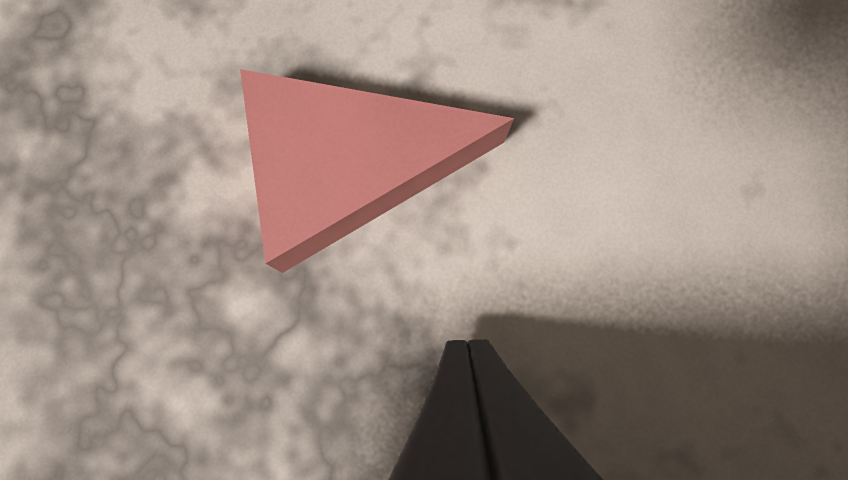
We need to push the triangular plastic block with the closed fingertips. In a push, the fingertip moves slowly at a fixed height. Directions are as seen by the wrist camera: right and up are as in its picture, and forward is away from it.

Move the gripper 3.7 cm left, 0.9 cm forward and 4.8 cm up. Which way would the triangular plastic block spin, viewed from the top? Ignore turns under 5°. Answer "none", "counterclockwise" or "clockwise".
clockwise
